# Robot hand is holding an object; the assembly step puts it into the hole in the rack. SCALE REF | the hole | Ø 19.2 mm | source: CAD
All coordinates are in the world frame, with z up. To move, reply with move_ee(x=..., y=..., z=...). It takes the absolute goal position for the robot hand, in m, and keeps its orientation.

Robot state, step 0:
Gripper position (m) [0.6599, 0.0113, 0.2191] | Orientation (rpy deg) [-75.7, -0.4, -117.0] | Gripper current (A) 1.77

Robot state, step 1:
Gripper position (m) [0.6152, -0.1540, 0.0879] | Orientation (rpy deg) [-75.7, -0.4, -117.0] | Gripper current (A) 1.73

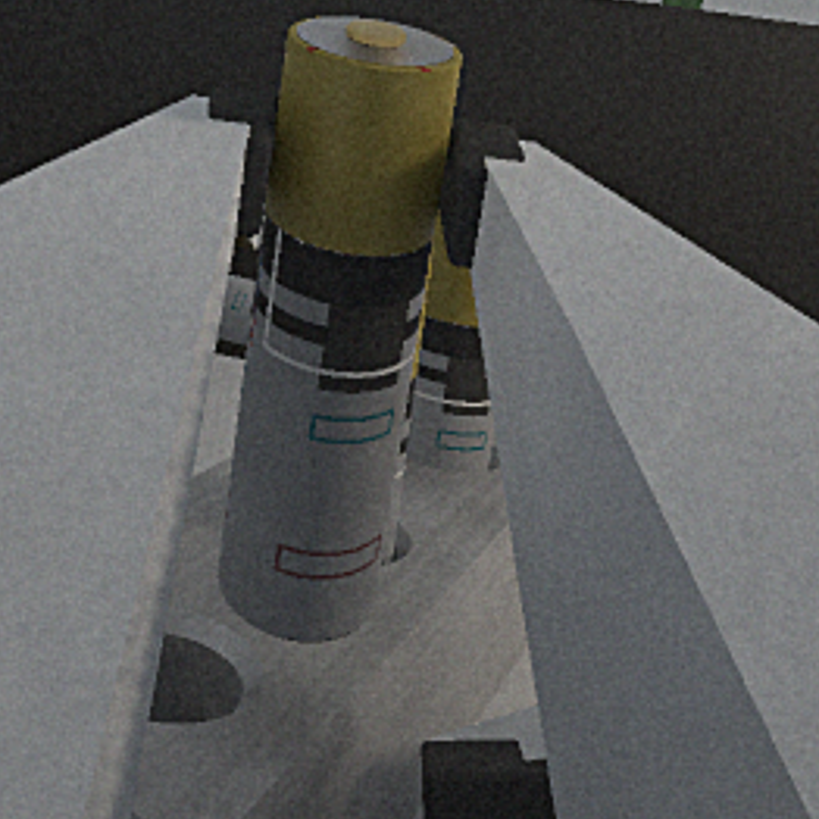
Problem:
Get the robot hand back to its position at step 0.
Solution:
move_ee(x=0.6599, y=0.0113, z=0.2191)
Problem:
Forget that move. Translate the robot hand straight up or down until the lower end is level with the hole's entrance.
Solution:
move_ee(x=0.6152, y=-0.1540, z=0.0790)
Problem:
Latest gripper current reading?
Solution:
1.73 A
